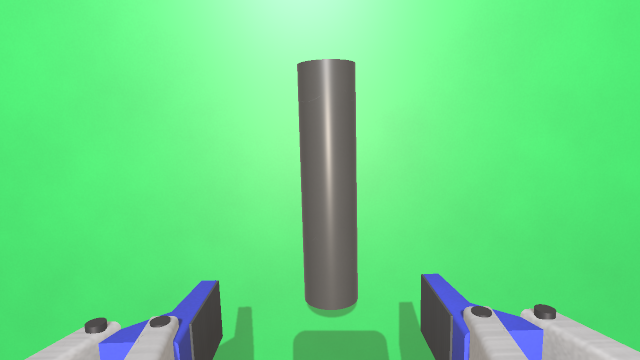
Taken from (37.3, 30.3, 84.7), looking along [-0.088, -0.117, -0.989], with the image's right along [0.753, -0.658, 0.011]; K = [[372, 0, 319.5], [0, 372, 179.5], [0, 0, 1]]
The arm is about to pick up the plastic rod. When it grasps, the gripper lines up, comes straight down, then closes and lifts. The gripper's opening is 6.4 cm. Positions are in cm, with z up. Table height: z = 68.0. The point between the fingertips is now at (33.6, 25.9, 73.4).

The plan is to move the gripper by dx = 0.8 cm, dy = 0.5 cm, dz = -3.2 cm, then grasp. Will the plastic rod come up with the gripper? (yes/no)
no

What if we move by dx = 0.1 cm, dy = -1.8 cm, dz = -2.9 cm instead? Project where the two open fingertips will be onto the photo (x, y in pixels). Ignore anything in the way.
(272, 303) and (430, 298)

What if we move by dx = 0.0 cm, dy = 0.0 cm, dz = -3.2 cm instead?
(241, 269) and (398, 265)

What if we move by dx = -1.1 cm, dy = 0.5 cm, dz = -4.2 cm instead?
(217, 269) and (365, 265)

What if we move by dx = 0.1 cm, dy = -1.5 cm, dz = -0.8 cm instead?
(258, 326) and (442, 321)
